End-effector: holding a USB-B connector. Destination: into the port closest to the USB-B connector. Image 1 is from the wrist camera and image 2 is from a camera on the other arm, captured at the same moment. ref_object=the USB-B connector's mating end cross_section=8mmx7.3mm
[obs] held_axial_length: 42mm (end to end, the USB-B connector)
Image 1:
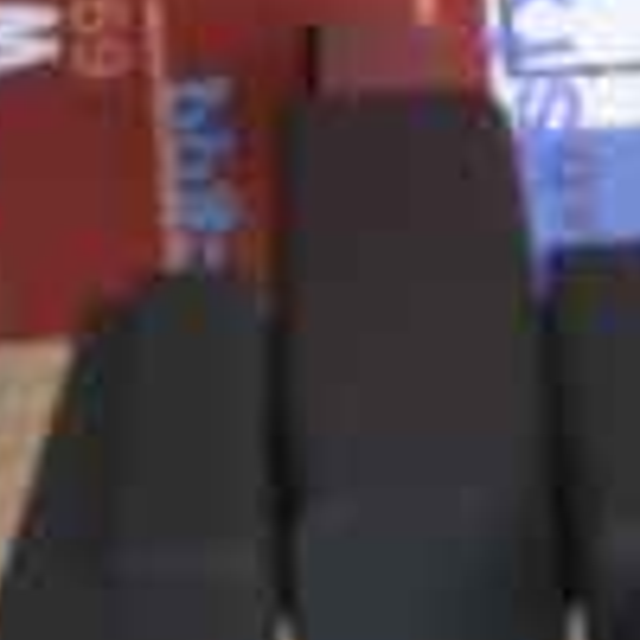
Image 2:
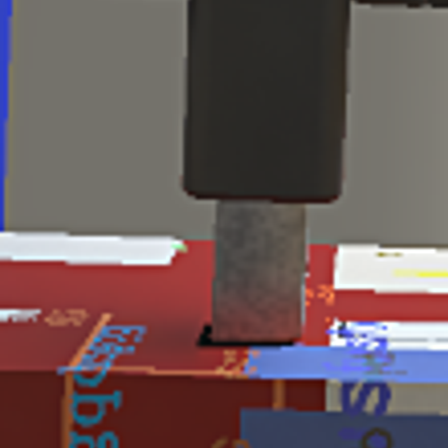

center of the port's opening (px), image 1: [375, 97]
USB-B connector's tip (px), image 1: [388, 80]
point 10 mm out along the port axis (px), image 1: [381, 193]
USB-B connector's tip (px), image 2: [259, 331]
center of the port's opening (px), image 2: [248, 336]
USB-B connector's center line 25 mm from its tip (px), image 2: [270, 34]
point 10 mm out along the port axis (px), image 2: [252, 217]
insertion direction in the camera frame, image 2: [-0.06, 0.99, 0.11]
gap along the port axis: 0.2 mm
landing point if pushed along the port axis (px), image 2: [259, 333]
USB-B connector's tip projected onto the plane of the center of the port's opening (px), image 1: [388, 79]

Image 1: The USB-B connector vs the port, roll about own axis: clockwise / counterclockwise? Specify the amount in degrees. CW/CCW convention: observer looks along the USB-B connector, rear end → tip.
0°

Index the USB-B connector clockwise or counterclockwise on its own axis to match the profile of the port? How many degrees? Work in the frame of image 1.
0°

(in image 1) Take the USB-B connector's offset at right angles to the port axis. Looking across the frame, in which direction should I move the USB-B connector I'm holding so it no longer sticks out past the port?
To the left.

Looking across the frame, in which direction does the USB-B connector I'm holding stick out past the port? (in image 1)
To the right.
